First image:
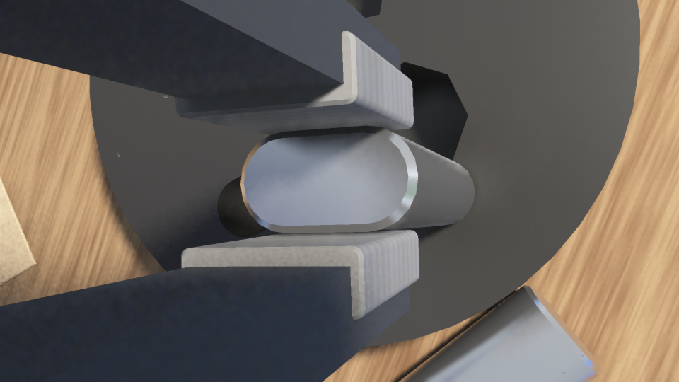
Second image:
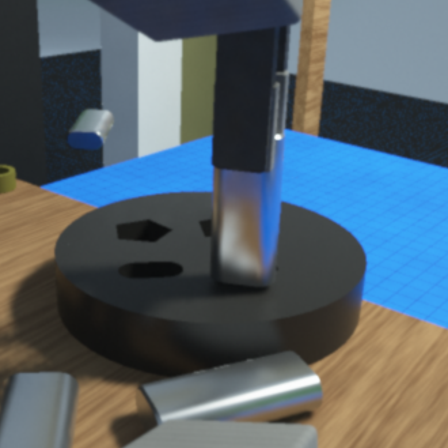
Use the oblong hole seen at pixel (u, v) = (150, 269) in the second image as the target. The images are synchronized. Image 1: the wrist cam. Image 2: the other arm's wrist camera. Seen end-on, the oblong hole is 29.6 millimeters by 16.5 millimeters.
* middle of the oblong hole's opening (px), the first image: (263, 197)
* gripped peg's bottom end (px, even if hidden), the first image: (415, 193)
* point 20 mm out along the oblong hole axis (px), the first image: (229, 197)
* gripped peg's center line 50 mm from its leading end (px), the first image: (354, 184)
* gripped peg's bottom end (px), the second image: (242, 279)
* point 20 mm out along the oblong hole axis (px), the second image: (151, 228)
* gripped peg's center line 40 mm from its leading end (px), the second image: (246, 192)
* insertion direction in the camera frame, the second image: [-0.04, 0.91, 0.40]
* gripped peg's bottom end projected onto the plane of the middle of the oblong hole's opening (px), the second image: (242, 283)
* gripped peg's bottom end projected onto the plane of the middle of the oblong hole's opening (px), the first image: (417, 193)
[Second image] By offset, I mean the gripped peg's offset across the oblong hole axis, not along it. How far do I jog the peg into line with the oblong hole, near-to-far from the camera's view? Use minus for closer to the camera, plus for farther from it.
+10.8 mm
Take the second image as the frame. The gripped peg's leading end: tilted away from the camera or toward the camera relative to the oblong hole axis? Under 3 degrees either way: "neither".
neither
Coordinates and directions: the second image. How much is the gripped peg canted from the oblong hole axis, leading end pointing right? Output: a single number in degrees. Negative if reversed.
1
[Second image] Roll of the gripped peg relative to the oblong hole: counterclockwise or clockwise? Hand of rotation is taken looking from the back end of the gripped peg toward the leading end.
clockwise
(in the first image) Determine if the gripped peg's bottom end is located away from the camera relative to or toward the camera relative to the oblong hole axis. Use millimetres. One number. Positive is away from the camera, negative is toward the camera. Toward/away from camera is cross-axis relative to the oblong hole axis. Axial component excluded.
-42.2
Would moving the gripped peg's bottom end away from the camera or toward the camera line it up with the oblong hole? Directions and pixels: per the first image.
away
